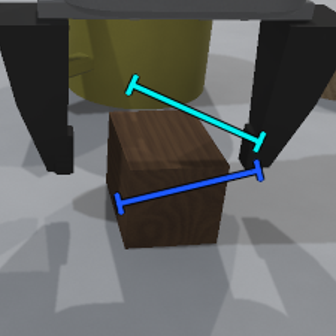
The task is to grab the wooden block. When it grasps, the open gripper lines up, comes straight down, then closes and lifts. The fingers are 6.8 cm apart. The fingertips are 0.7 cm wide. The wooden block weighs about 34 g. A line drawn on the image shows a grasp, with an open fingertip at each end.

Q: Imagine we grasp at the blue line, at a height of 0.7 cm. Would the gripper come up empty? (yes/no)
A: yes
